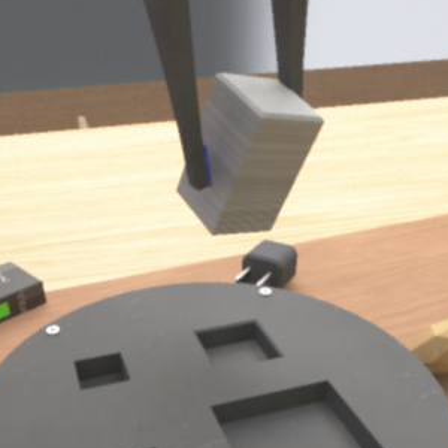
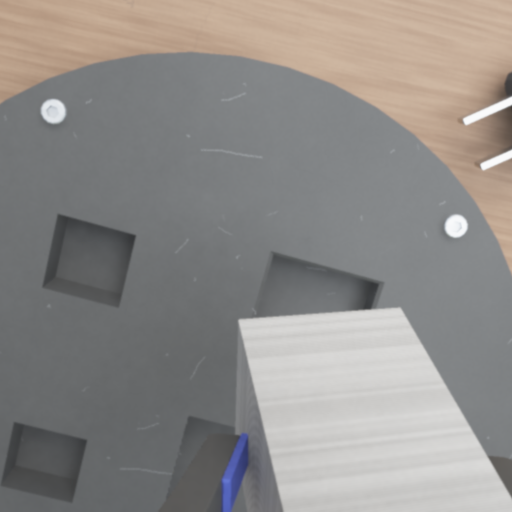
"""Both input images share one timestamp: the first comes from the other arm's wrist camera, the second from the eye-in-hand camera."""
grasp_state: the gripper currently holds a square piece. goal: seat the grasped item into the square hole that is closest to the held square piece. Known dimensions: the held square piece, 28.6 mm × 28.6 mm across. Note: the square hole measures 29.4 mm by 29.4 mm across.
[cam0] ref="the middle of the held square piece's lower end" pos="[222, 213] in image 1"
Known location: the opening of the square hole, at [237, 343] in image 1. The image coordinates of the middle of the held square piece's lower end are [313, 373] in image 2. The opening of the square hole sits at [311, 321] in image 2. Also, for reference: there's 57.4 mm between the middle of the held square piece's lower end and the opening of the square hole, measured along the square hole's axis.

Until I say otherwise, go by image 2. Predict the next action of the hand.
Swing the square piece's back end 9° left and 19° toward the camera, pivoting on its tip. Turn it 14° clockwise, as seen from its back end. Move the square piece 1 mm right and 10 mm away from the camera. Then slide it straight in.
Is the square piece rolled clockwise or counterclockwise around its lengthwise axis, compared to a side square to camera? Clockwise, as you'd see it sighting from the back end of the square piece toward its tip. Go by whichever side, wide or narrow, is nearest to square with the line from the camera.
clockwise
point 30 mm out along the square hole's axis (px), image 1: [239, 283]
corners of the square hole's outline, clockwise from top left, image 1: [195, 331], [255, 320], [282, 355], [216, 369]
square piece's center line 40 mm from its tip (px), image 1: [262, 116]
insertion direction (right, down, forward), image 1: [0.03, 0.81, 0.58]
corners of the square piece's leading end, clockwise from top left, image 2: [244, 320], [390, 309], [372, 418], [240, 432]
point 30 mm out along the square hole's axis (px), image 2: [316, 364]
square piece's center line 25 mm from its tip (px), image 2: [351, 480]
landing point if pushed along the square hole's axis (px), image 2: [304, 285]
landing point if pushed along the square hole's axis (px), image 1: [220, 334]
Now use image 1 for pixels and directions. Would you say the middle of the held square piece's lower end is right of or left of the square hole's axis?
left
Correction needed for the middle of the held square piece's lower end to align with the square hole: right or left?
right
